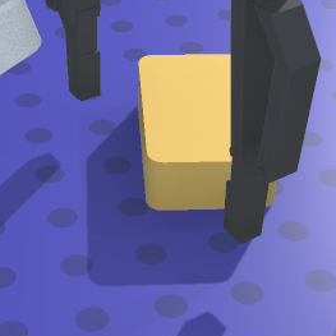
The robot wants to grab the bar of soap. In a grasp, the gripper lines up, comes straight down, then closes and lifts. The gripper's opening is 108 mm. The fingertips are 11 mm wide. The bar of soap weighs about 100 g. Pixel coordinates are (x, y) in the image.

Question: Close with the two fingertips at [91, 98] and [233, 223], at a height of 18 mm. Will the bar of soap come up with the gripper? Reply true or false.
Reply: false
